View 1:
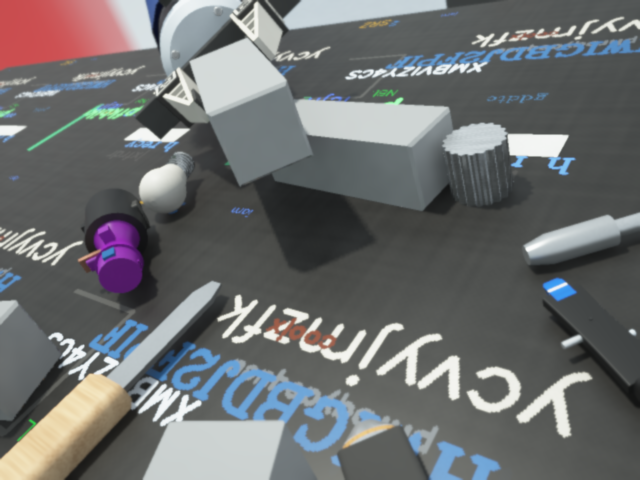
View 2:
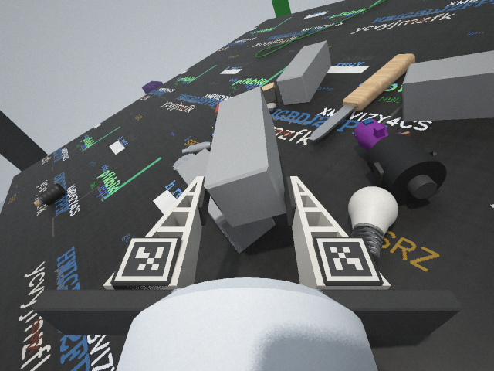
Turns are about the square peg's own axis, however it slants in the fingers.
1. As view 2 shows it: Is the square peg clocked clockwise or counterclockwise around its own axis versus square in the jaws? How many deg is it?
22 degrees counterclockwise

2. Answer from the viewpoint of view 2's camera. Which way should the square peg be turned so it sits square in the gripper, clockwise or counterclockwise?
Clockwise
